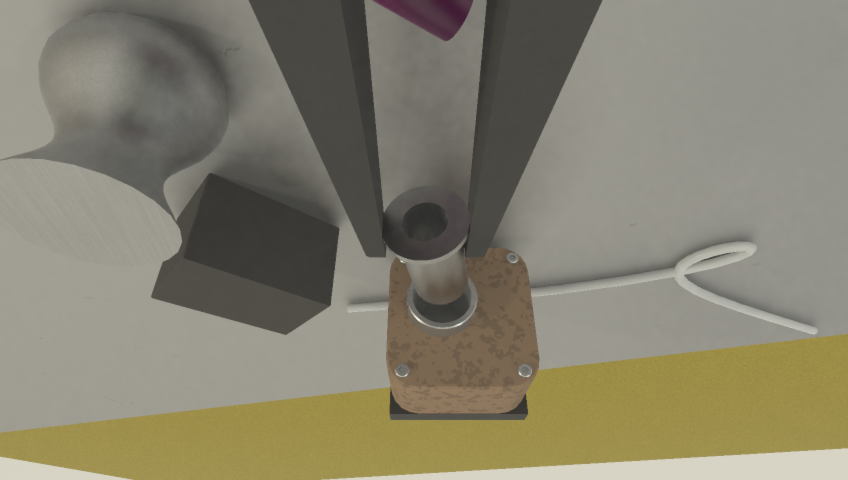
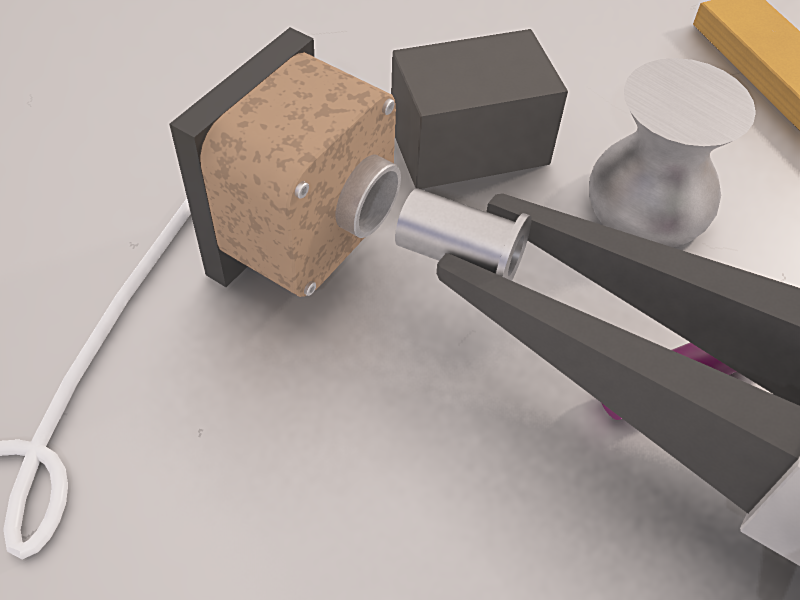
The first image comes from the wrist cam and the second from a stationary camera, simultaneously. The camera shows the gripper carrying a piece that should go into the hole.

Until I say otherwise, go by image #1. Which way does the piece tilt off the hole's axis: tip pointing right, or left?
right

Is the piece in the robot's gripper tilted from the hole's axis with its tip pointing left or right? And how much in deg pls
right, 9 deg

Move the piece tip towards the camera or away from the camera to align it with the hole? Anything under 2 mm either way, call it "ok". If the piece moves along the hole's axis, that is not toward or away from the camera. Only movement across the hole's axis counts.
ok

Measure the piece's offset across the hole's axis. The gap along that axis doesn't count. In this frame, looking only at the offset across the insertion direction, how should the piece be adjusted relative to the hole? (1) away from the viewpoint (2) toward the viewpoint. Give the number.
2

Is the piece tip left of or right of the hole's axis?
left

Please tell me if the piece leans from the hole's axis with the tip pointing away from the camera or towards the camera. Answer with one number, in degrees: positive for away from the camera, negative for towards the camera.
2
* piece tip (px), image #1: (440, 279)
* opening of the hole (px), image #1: (442, 295)
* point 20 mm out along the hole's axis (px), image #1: (443, 264)
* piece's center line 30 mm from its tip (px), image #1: (426, 227)
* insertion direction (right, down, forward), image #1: [0.00, 0.54, 0.84]
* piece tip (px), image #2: (408, 217)
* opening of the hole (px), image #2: (378, 202)
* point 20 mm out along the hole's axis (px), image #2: (436, 232)
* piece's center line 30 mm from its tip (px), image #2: (505, 251)
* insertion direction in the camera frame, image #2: [-0.83, -0.47, 0.31]
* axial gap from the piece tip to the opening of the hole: 9.8 mm
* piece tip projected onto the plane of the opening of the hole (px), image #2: (380, 202)
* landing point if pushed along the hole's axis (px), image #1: (440, 293)

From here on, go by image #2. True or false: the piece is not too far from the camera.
False

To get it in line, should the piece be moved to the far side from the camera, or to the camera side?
To the camera side, 1.0 mm.
